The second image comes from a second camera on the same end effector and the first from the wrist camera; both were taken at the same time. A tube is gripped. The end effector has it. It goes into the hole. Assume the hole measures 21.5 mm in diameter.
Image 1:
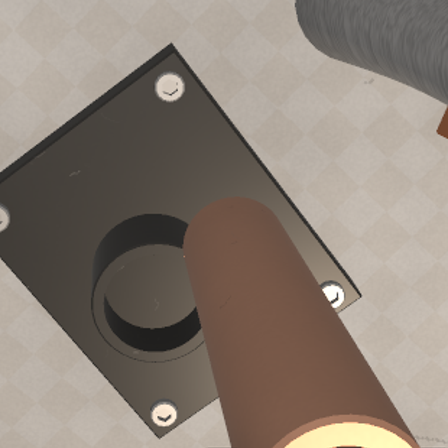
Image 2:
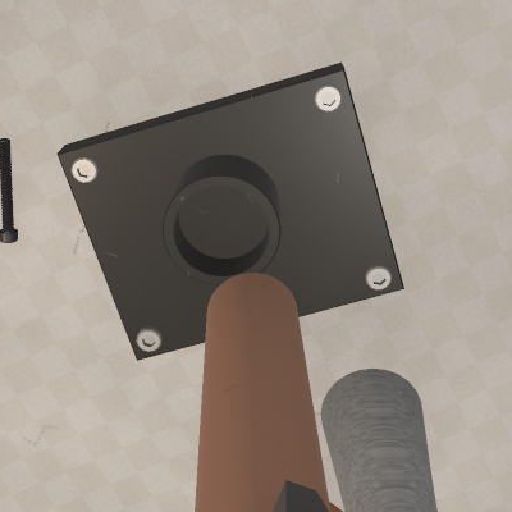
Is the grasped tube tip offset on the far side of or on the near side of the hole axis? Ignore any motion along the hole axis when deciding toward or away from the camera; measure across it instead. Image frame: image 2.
Far side

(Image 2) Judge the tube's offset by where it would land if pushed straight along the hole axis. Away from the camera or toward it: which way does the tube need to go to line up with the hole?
toward

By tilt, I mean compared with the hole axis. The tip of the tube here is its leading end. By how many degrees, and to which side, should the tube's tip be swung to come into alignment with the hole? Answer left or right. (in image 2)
3 degrees, right

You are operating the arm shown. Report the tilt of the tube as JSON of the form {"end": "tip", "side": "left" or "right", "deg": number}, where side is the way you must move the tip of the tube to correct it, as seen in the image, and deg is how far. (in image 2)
{"end": "tip", "side": "right", "deg": 3}

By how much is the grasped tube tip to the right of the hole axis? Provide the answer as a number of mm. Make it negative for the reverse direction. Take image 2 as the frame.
8.9

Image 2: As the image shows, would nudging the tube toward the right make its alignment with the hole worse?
Yes

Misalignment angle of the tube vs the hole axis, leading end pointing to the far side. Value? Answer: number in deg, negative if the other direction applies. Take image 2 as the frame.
-1

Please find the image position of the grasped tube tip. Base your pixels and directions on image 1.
(234, 246)

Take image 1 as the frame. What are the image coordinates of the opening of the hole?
(156, 304)

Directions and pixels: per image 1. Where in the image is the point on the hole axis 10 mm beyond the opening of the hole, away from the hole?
(159, 325)

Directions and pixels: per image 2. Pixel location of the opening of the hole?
(221, 231)

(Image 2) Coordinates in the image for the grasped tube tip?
(252, 314)

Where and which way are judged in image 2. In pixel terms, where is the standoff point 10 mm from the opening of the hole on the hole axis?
(218, 247)

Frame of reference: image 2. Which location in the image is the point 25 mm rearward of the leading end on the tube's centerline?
(255, 370)

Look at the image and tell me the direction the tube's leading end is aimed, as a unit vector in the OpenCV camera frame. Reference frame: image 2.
[-0.03, -0.33, 0.95]

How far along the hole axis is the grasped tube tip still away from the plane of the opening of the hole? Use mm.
2.5 mm

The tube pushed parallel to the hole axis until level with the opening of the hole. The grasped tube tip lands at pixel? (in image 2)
(252, 309)

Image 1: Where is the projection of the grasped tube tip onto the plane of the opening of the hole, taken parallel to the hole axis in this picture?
(233, 242)

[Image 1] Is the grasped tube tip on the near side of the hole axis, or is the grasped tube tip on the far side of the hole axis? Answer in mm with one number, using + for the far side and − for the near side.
-9.3

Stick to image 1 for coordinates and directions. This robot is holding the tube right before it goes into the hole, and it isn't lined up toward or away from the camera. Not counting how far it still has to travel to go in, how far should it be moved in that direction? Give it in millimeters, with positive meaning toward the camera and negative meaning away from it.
-9.3 mm
